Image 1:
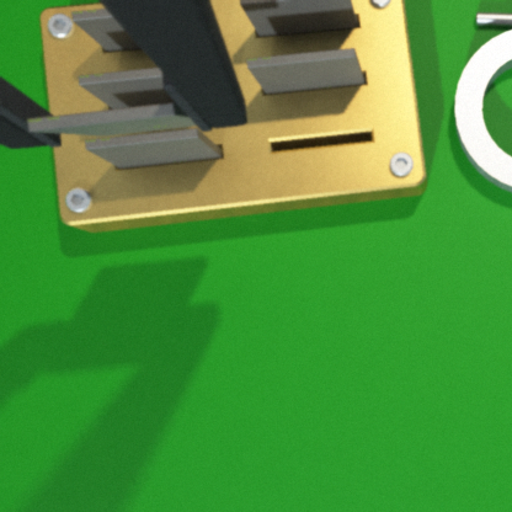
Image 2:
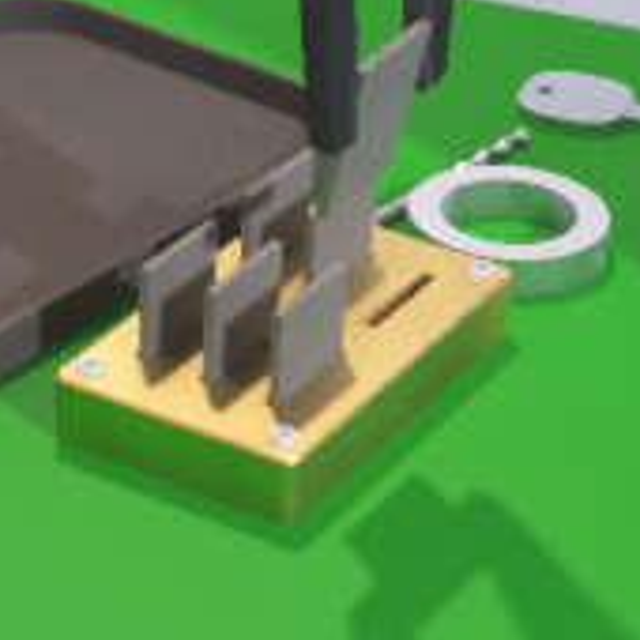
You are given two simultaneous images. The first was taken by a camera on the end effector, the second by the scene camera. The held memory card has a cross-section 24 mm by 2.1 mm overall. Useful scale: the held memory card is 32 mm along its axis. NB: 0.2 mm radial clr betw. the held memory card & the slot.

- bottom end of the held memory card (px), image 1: (164, 124)
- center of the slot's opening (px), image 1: (321, 140)
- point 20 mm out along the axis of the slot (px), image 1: (308, 119)
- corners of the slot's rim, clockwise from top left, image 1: (269, 141), (371, 130), (372, 140), (271, 151)
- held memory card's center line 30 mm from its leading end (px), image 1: (105, 117)
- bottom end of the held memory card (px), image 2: (353, 191)
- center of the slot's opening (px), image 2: (399, 298)
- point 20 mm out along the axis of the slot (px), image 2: (407, 208)
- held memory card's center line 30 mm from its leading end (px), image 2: (391, 54)
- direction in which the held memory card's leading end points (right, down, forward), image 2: [-0.17, 0.72, 0.68]
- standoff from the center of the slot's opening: 36 mm
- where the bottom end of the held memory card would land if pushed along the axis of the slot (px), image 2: (341, 358)
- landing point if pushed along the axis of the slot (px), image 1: (211, 161)
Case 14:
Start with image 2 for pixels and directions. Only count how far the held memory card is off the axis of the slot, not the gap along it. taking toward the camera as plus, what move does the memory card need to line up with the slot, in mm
-24 mm
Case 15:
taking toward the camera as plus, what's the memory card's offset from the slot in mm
+24 mm
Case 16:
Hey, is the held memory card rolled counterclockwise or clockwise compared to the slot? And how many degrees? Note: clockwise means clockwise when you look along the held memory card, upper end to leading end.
0°
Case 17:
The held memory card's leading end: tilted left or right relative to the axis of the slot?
left
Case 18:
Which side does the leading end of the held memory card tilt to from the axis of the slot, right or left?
left
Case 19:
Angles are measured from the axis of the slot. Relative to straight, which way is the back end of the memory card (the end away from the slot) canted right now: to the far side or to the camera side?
Camera side
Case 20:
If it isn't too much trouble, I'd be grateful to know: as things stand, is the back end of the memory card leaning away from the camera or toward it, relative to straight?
Toward
